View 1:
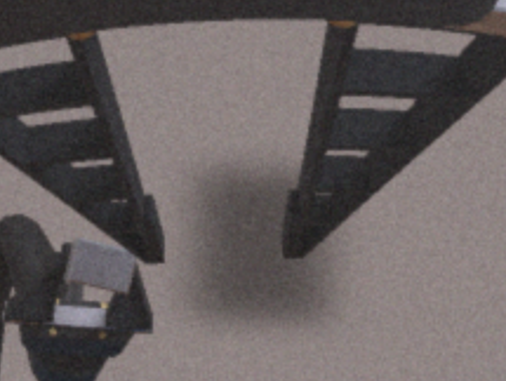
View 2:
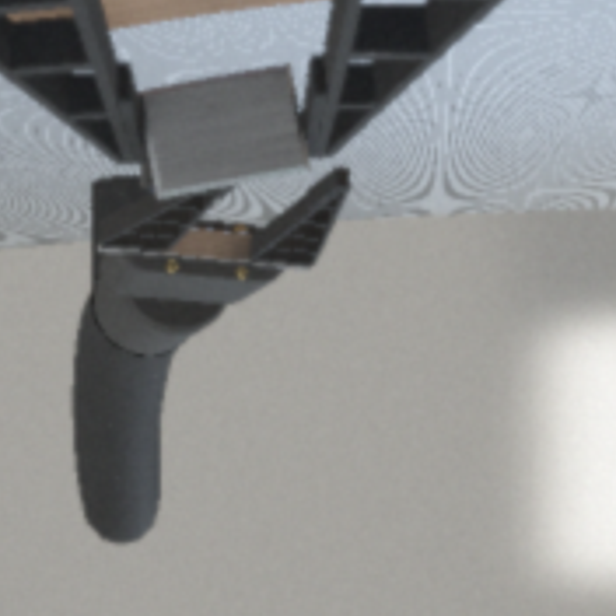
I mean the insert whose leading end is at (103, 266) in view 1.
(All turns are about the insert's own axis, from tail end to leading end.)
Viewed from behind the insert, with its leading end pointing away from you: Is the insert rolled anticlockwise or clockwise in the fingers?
Anticlockwise
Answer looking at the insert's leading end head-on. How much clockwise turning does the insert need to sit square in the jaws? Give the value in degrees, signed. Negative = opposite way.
-8
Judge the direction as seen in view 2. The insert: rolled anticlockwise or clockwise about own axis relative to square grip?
Anticlockwise
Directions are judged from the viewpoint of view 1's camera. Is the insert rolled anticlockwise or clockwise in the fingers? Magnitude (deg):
Clockwise, 8°
